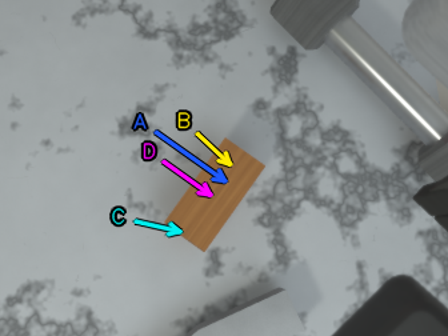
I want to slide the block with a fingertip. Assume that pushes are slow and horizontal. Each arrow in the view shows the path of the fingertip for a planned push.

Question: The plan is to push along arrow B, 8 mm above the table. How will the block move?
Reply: It slides, and turns clockwise by about 30° (seen from above).
